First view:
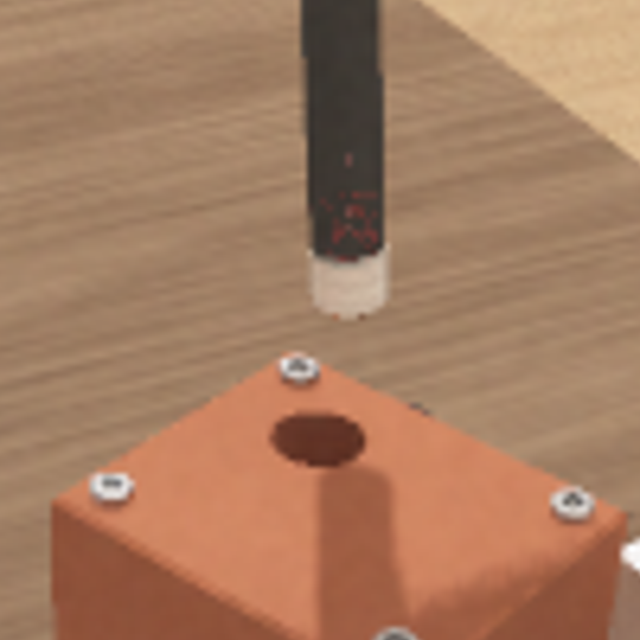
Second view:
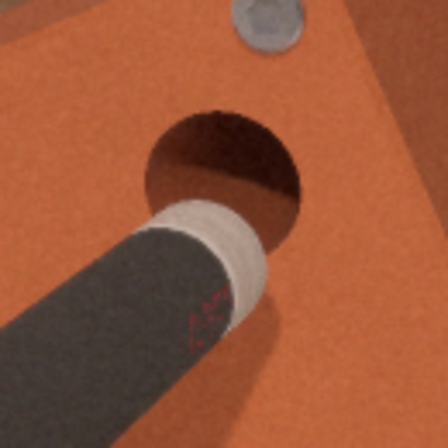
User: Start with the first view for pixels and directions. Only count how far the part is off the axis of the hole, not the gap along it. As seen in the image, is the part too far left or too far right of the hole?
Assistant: Too far right
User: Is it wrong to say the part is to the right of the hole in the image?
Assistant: No
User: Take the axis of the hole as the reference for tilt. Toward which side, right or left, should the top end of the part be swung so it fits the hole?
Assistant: right
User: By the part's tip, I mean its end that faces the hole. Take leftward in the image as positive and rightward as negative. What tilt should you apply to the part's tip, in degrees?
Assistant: 5.0°
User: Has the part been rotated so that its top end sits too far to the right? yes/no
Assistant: no
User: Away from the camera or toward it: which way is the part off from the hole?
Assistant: away
